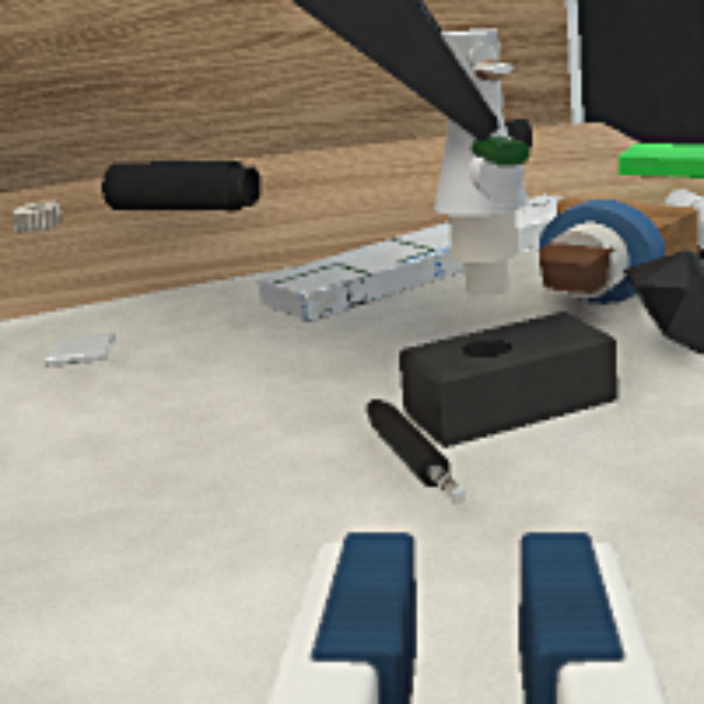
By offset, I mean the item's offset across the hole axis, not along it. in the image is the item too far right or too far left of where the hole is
too far right
